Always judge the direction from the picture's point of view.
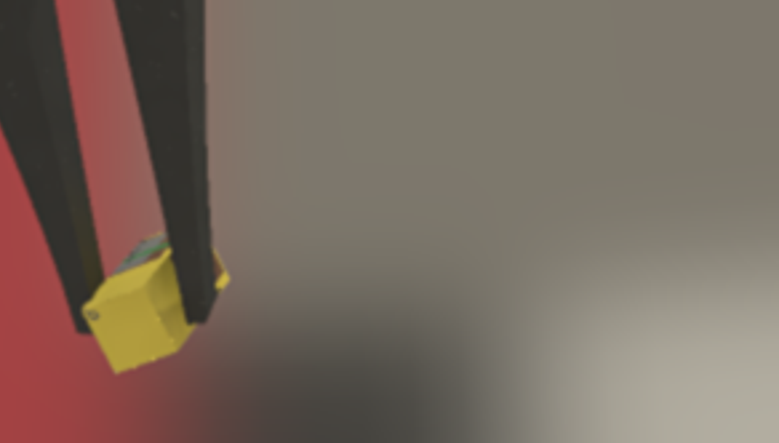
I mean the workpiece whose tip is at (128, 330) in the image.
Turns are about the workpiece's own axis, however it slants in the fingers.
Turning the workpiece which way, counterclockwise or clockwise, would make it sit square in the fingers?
Clockwise
